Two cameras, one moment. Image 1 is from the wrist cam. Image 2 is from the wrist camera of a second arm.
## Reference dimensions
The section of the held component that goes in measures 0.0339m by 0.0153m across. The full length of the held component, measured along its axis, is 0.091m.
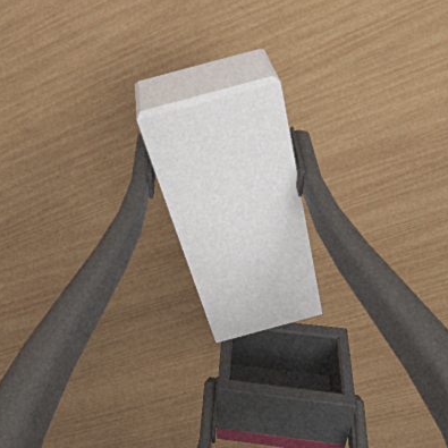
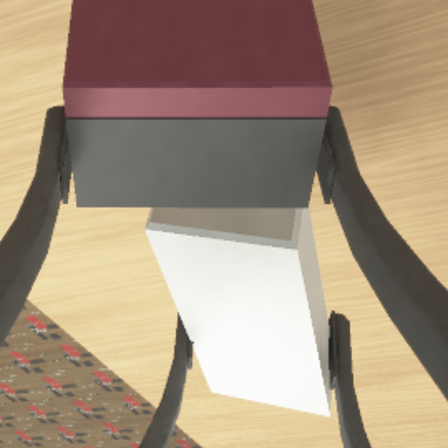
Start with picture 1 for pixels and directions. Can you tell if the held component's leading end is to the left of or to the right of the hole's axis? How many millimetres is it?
Left, 8.5 mm
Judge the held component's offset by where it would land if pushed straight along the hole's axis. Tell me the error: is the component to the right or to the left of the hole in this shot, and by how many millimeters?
To the left, 8.5 millimeters
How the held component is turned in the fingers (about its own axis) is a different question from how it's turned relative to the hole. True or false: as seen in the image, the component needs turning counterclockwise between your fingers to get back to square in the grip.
False
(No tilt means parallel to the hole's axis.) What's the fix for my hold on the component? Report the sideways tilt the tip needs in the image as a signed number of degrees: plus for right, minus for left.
-12°
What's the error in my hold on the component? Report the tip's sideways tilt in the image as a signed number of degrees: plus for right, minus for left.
12°
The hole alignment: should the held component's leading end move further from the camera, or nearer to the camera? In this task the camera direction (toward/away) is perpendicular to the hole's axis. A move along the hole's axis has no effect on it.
Nearer
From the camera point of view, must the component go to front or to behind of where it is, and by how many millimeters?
To front, 1.8 mm
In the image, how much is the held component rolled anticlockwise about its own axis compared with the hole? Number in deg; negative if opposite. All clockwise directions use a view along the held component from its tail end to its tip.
15
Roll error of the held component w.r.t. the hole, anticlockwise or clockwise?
Anticlockwise
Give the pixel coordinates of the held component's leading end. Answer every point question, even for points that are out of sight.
(263, 308)
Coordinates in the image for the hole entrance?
(285, 357)
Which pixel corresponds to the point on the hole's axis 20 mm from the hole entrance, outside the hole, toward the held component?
(289, 322)
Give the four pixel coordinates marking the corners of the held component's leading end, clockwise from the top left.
(213, 303), (304, 278), (317, 313), (220, 340)
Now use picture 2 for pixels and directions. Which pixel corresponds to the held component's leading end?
(223, 204)
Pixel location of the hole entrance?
(189, 153)
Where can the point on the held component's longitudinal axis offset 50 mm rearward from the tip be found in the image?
(254, 311)
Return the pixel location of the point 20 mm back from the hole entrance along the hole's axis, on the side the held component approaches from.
(187, 210)
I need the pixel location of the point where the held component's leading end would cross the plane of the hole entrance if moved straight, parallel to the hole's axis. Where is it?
(229, 142)
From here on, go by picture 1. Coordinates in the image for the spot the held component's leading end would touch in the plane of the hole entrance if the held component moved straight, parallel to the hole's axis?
(260, 346)
